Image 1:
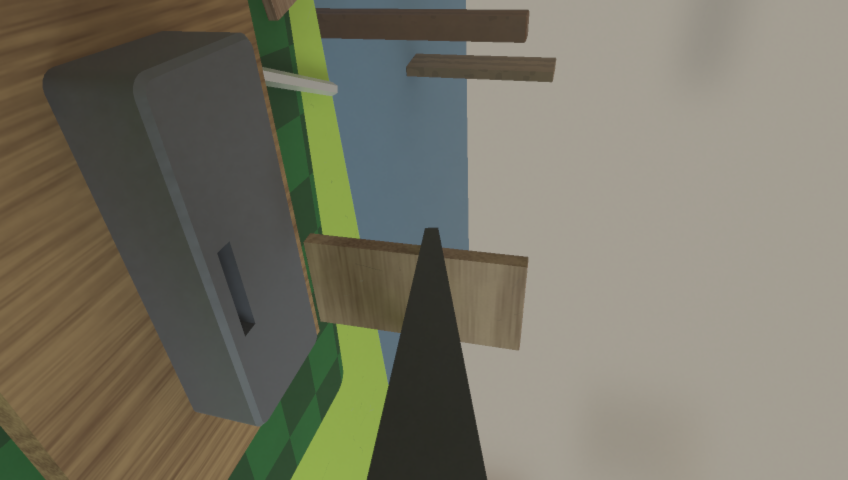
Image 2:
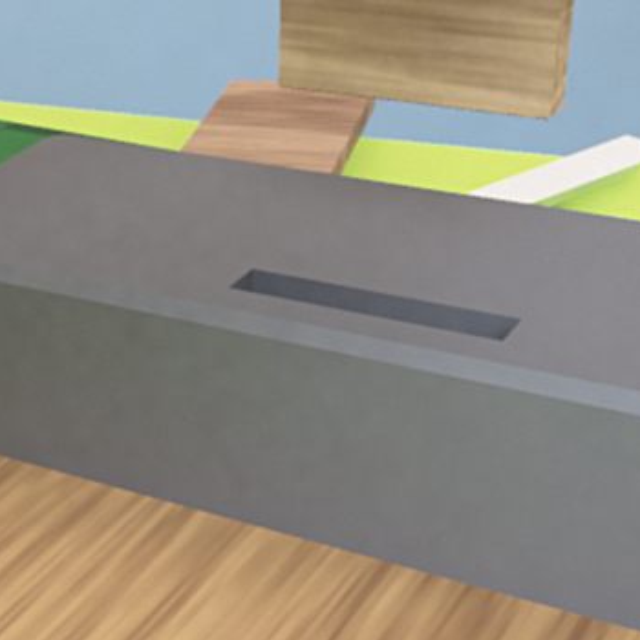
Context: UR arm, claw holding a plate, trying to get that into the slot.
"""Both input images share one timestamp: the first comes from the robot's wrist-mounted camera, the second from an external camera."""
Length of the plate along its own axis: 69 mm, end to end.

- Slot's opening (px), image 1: [237, 291]
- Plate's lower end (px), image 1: [315, 279]
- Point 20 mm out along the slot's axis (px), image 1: [292, 300]
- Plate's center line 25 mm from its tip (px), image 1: [386, 288]
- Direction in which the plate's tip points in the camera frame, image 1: [-0.97, -0.10, 0.22]
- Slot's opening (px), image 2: [370, 302]
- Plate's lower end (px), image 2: [415, 97]
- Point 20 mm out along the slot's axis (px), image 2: [376, 146]
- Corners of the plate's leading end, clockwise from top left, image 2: [278, 87], [295, 76], [563, 108], [548, 120]
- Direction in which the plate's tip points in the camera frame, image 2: [0.05, 0.88, 0.46]
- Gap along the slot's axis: 22.4 mm
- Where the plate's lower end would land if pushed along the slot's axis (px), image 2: [407, 268]
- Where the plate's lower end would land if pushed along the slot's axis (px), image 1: [256, 270]
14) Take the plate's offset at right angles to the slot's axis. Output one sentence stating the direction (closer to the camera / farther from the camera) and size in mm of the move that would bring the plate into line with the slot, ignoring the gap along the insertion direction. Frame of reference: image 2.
Move it 10.5 mm closer to the camera.
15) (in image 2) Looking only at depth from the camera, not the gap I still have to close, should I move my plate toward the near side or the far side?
Toward the near side.
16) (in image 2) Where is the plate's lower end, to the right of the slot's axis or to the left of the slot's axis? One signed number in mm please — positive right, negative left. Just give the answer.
4.4
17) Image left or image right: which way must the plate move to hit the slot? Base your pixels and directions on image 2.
Image left
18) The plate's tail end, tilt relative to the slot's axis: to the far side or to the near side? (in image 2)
Far side
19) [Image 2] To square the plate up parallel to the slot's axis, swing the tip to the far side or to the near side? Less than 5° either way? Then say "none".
none
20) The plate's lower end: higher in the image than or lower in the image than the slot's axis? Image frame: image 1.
Higher
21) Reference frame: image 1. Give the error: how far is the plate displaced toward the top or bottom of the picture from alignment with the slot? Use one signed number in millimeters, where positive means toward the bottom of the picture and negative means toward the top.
-7.8 mm
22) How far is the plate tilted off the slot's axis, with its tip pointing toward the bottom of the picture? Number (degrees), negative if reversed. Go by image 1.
1
